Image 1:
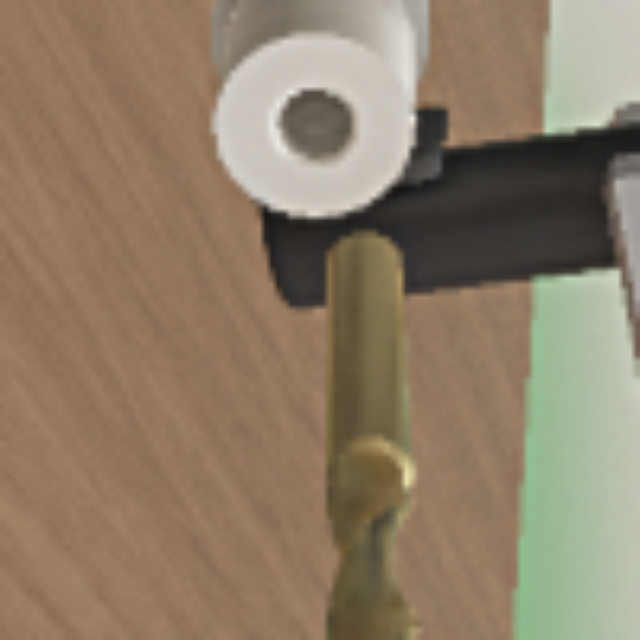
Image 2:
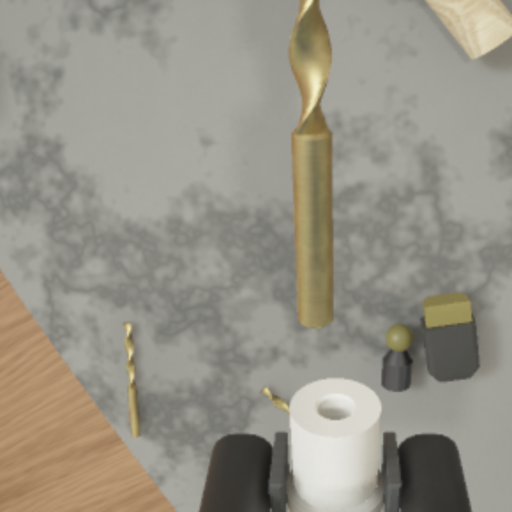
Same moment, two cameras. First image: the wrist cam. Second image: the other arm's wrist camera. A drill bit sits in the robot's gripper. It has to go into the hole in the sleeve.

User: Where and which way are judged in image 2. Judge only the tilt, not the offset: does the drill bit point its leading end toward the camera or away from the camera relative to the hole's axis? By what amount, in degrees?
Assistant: away, 1°

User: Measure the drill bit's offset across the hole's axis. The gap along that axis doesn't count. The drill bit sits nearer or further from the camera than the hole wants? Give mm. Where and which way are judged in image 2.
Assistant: Nearer, 3 mm.

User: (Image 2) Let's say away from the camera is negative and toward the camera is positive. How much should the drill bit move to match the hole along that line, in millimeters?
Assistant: -3 mm
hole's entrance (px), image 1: (314, 126)
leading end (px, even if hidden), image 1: (363, 263)
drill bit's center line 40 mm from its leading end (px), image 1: (372, 573)
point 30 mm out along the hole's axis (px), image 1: (304, 305)
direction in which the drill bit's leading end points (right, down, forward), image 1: [-0.02, -0.55, 0.84]
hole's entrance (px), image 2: (335, 406)
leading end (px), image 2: (316, 320)
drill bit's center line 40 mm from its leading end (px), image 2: (310, 50)
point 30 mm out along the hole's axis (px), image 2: (335, 246)
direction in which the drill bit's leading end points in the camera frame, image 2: [0.00, 0.74, 0.67]
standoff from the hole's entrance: 19 mm
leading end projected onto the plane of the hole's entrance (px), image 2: (318, 419)
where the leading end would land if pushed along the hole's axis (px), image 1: (365, 151)

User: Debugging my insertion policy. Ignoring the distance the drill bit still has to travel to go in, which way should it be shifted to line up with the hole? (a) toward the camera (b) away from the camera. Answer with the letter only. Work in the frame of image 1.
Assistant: a

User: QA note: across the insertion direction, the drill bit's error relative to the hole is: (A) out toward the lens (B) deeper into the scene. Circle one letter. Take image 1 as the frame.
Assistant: B
